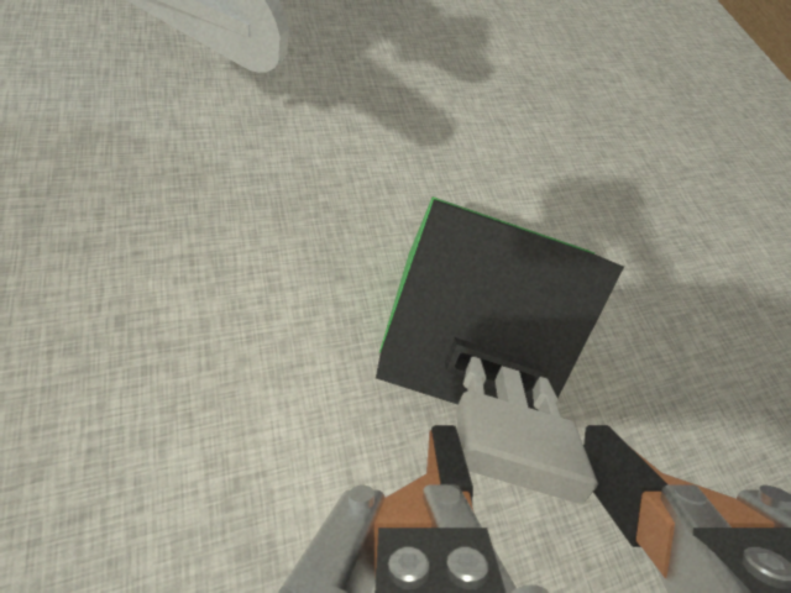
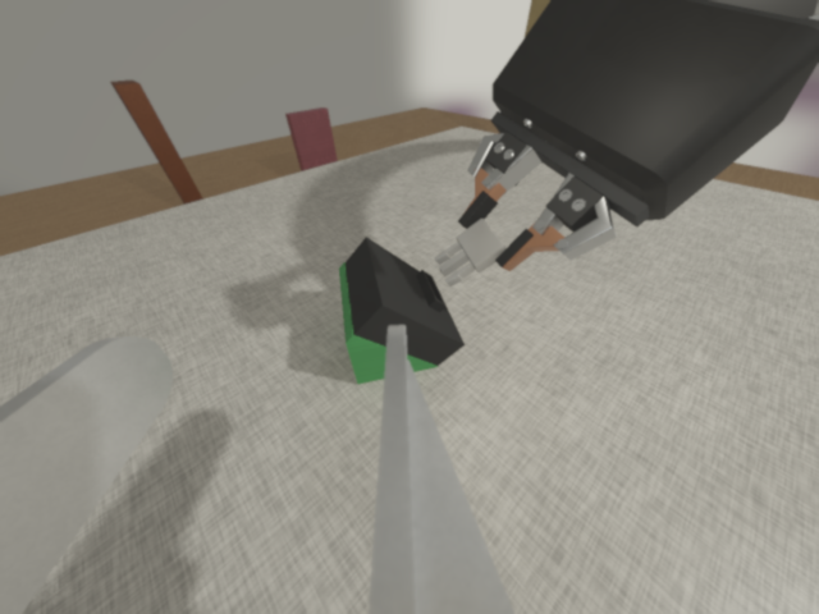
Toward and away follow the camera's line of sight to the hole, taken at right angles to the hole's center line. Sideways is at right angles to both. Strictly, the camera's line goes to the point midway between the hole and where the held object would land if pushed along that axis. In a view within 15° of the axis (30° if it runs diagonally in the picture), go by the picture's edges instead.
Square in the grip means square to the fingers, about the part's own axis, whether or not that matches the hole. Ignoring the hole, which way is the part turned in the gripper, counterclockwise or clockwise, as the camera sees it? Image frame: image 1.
It's turned clockwise in the gripper.

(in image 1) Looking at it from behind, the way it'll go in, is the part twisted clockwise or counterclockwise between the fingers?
clockwise

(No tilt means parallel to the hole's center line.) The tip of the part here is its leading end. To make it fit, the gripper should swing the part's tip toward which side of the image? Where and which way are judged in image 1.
Left

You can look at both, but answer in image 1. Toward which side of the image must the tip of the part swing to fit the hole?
Left

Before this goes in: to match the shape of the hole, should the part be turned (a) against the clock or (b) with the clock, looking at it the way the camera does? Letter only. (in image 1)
b

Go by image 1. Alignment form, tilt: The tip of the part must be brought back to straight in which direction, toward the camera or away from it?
The tip must be brought back 7° away from the camera.

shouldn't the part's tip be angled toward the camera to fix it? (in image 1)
no

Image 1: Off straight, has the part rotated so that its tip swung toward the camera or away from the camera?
Toward the camera

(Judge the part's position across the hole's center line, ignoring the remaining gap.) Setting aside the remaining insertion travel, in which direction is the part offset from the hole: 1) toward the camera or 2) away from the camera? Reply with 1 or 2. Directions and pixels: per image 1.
1

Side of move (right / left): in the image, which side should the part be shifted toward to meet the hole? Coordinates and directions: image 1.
Left

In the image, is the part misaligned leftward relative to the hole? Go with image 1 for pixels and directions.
No

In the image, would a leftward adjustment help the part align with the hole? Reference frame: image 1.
Yes
